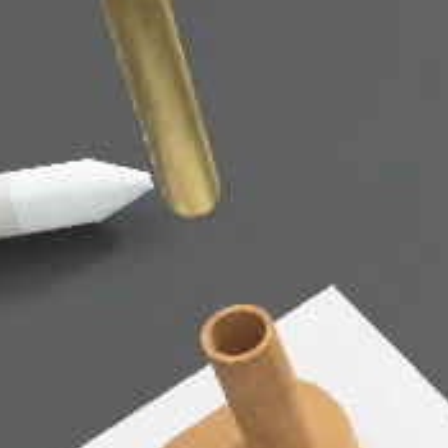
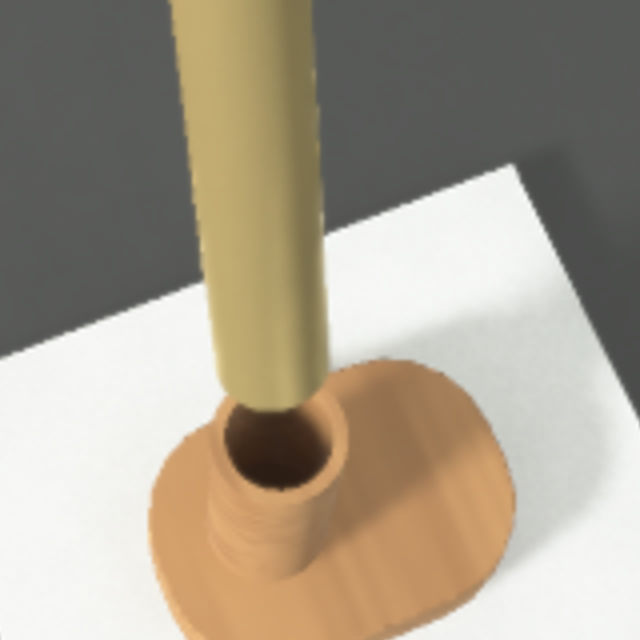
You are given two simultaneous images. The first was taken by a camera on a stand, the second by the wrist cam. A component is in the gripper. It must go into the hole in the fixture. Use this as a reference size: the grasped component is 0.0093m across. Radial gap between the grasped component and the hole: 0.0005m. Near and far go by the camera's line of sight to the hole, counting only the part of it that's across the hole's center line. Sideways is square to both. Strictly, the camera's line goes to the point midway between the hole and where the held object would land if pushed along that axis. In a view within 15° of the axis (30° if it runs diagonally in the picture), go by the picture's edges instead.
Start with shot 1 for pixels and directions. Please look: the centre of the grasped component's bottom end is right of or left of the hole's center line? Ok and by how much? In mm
right, 2.2 mm
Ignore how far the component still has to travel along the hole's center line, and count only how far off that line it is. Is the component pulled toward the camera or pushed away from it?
pushed
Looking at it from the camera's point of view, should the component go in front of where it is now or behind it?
front
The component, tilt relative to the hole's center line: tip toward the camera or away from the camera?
away
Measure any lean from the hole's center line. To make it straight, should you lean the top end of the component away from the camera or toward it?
away
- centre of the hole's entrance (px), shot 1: (237, 332)
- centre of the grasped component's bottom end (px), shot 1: (191, 190)
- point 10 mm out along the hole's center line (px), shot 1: (222, 296)
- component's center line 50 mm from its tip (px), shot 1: (146, 40)
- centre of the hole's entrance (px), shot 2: (279, 437)
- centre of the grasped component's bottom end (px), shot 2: (272, 361)
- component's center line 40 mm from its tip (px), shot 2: (242, 17)
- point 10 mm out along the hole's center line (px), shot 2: (283, 405)
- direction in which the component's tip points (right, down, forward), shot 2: [0.04, 0.66, 0.75]
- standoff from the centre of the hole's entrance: 33.0 mm
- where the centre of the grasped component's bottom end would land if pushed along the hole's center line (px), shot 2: (259, 472)
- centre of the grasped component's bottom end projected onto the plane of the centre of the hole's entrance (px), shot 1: (244, 316)
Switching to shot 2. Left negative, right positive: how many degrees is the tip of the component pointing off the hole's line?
7°
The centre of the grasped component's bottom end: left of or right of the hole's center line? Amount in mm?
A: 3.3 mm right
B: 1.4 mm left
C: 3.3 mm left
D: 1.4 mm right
B
